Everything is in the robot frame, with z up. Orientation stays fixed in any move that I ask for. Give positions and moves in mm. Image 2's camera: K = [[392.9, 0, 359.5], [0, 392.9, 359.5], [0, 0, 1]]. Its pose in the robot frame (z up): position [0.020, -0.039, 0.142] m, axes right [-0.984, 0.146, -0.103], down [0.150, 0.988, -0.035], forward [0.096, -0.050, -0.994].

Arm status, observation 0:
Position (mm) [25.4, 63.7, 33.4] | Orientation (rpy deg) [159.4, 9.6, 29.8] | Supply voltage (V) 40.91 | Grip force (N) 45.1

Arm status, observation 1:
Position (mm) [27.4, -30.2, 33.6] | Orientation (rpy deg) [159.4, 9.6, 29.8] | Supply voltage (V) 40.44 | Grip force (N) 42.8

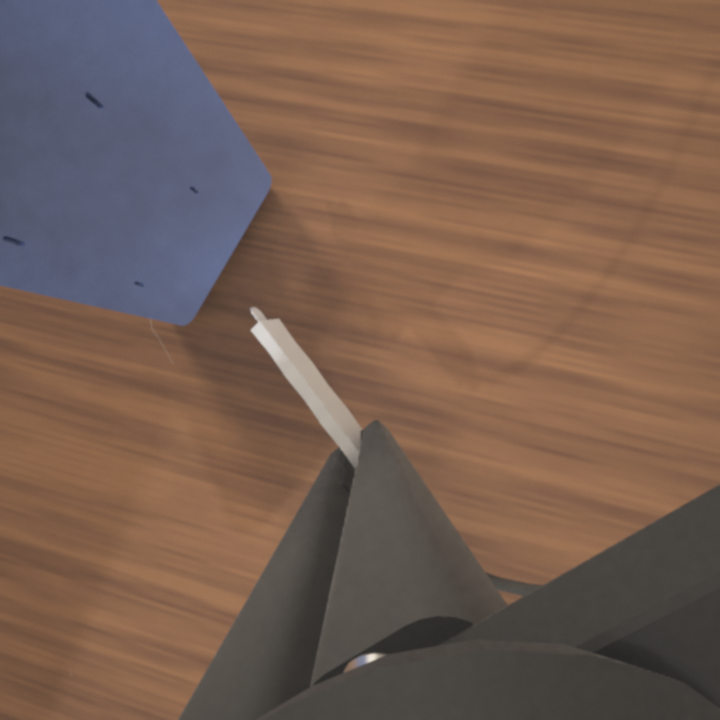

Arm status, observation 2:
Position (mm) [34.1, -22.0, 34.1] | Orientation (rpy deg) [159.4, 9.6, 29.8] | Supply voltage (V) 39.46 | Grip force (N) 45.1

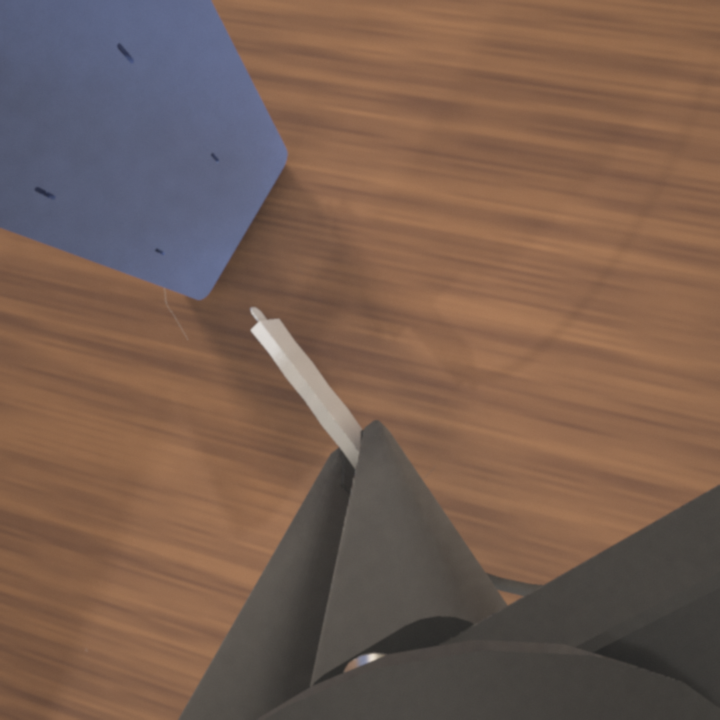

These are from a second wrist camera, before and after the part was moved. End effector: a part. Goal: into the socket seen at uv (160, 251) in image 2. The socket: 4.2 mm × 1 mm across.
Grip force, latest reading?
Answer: 45.1 N
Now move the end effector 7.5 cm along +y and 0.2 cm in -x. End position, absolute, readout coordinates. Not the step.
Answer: [32.1, 53.0, 34.1]
